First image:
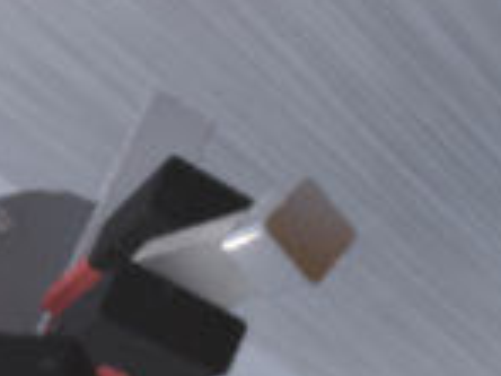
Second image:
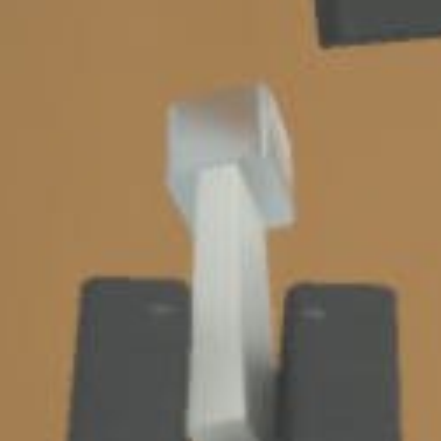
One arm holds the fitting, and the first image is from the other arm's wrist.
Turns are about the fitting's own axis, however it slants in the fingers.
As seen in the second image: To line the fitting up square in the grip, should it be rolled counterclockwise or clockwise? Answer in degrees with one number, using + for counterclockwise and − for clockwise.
-18

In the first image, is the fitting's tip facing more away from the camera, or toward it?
Toward
